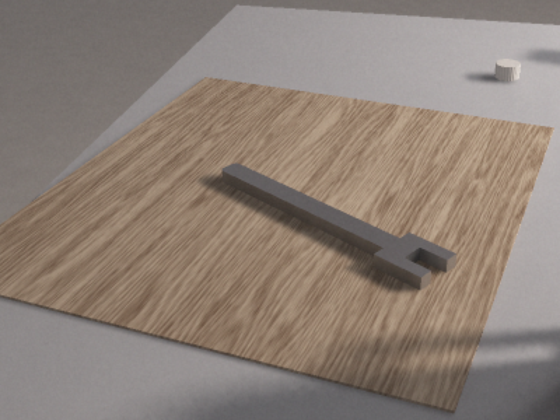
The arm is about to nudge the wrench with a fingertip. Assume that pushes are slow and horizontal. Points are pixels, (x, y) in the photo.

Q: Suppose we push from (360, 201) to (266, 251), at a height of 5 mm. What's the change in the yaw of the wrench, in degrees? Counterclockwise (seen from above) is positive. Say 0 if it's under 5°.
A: 29
